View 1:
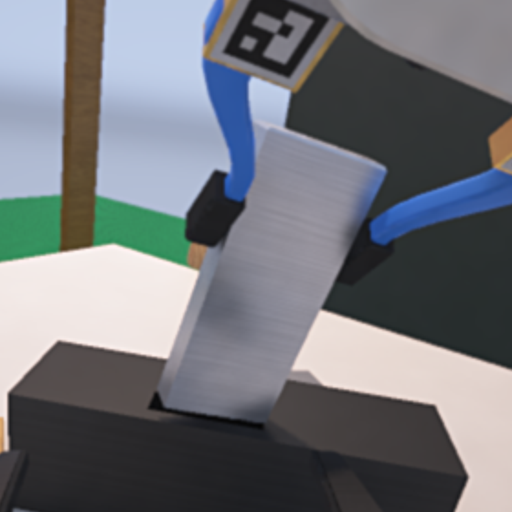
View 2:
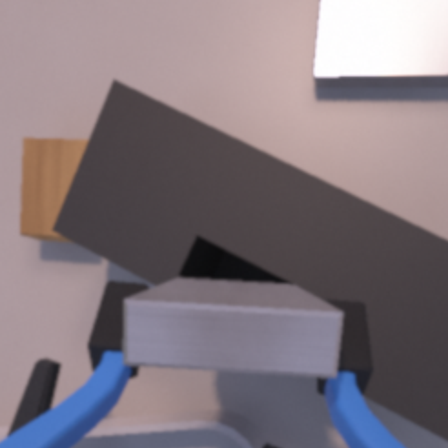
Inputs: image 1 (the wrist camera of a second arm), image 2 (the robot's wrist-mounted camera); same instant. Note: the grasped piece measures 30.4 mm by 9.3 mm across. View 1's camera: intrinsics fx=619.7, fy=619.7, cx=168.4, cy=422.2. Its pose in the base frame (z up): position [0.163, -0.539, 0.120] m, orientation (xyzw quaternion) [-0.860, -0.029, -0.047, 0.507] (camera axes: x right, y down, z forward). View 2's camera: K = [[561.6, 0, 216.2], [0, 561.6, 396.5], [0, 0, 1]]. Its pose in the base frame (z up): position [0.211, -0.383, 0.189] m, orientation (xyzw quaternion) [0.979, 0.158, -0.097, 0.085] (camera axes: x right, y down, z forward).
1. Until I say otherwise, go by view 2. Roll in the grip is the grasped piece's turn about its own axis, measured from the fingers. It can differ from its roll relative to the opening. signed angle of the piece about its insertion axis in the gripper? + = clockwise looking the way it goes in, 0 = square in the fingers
-2°

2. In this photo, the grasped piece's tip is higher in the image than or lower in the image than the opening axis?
Lower

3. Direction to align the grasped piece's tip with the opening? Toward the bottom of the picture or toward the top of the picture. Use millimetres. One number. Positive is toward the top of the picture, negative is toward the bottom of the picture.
4.4

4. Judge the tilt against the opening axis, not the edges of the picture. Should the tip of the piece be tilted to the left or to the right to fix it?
The tip should be tilted to the right.

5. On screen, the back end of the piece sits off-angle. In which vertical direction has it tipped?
Down

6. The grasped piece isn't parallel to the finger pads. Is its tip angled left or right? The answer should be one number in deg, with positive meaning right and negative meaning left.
0

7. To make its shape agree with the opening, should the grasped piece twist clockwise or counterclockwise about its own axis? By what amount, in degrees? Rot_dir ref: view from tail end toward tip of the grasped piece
Clockwise, 23°

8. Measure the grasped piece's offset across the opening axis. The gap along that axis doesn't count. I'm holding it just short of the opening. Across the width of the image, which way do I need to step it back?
To the right.

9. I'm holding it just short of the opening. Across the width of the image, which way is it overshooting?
To the left.
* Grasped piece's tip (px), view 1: (211, 407)
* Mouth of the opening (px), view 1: (207, 410)
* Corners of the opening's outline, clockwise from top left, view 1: (154, 391), (265, 411), (263, 430), (146, 409)
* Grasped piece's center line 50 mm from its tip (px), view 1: (284, 234)
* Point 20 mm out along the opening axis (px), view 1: (217, 345)
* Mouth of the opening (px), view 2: (240, 282)
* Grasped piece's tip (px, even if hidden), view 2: (234, 299)
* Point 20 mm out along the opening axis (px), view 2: (225, 277)
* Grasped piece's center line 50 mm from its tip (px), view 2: (232, 322)
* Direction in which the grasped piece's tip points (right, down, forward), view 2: [0.04, -0.25, 0.97]
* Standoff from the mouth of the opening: 3.2 mm
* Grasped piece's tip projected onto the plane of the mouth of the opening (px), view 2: (236, 299)
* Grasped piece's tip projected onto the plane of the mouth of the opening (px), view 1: (209, 417)
